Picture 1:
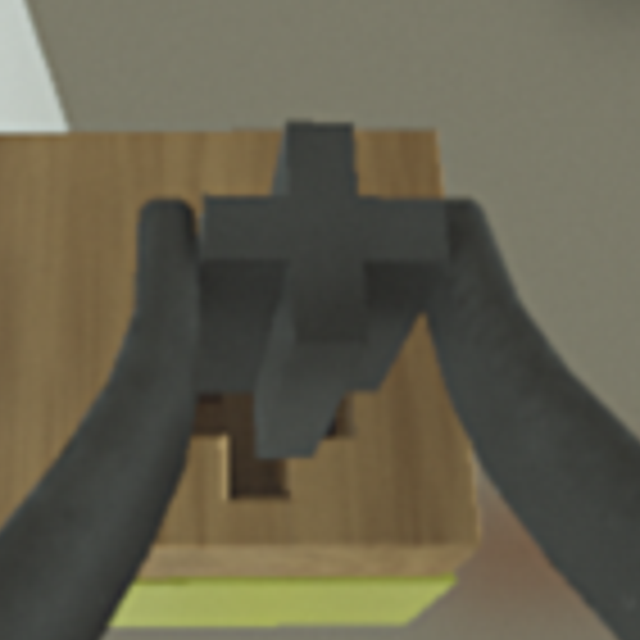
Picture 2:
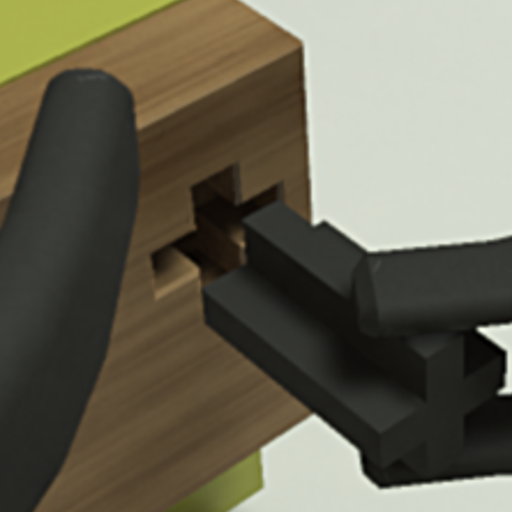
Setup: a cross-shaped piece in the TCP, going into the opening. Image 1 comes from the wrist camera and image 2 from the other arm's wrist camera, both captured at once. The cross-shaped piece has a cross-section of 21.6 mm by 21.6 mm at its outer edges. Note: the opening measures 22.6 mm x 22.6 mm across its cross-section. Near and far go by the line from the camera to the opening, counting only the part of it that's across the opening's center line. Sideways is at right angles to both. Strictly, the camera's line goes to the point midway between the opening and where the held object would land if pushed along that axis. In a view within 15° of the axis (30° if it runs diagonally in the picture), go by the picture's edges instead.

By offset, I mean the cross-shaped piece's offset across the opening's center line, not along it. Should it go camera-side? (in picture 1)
Yes.
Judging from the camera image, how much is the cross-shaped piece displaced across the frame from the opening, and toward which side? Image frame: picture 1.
1.8 mm toward the right
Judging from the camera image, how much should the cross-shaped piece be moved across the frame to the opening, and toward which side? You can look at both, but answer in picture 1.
1.8 mm toward the left
